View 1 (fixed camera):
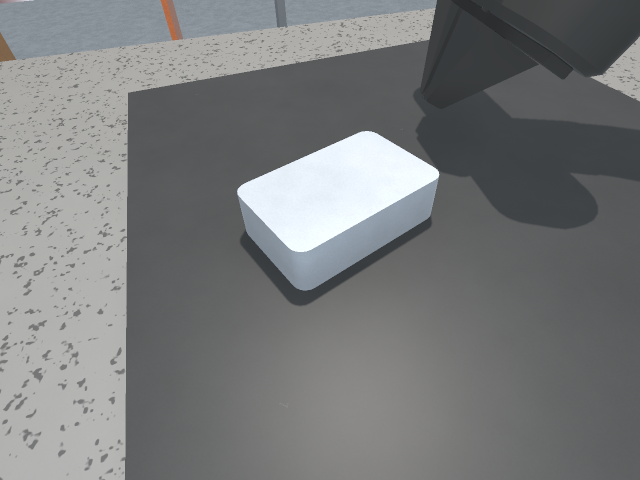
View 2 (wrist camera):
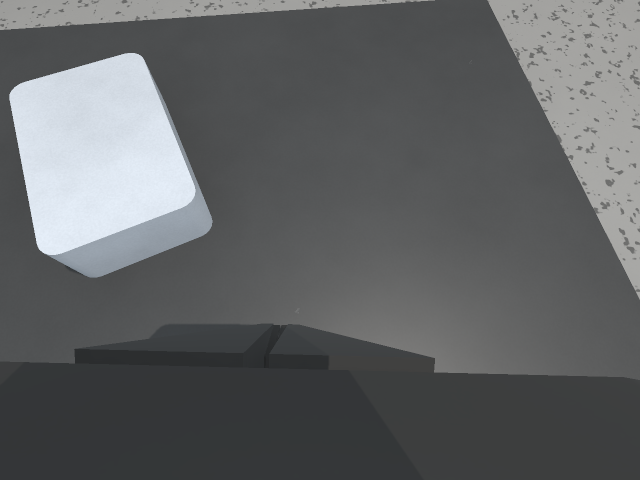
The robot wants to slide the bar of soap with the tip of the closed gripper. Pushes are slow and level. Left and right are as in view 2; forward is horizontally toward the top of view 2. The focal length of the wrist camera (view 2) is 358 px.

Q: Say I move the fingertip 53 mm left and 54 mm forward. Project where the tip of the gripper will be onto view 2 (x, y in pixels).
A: (151, 199)

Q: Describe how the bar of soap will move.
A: It slides along with almost no turn.
